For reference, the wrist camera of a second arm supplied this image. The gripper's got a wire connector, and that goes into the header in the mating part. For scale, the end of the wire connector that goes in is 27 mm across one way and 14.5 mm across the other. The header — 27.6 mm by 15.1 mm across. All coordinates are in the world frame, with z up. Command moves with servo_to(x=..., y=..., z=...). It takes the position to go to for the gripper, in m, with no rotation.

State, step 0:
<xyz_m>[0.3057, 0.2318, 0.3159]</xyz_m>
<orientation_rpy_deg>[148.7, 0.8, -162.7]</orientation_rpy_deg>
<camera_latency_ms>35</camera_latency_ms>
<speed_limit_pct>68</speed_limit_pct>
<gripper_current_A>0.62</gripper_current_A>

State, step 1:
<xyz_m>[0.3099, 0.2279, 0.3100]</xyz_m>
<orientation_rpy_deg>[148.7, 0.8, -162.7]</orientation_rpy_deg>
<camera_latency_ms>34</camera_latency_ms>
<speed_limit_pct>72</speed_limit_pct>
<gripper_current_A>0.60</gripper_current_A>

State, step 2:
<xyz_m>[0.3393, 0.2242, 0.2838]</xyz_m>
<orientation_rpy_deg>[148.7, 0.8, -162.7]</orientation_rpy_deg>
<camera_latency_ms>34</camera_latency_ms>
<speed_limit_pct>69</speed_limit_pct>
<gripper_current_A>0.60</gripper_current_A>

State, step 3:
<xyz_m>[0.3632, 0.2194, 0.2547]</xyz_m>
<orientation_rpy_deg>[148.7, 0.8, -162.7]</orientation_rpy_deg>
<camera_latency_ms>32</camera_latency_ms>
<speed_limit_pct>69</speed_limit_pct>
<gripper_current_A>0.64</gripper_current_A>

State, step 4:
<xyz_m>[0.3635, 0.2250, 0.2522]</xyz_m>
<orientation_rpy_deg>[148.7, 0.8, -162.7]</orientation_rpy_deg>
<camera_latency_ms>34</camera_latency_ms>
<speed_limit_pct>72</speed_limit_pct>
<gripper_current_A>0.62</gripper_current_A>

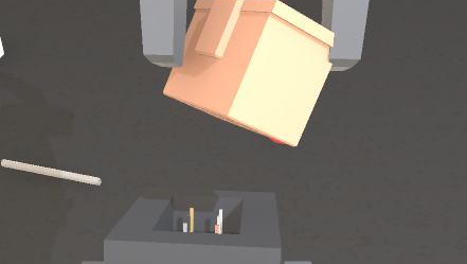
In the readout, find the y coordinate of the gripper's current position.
0.2250 m
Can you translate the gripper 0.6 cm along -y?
servo_to(x=0.3635, y=0.2190, z=0.2522)
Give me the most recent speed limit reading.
72%
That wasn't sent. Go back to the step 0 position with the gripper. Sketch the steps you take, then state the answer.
Now at [0.3635, 0.2250, 0.2522]
Move by [-0.0578, 0.0068, 0.0637]
x: 0.3635 - 0.0578 = 0.3057
y: 0.2250 + 0.0068 = 0.2318
z: 0.2522 + 0.0637 = 0.3159
Answer: servo_to(x=0.3057, y=0.2318, z=0.3159)
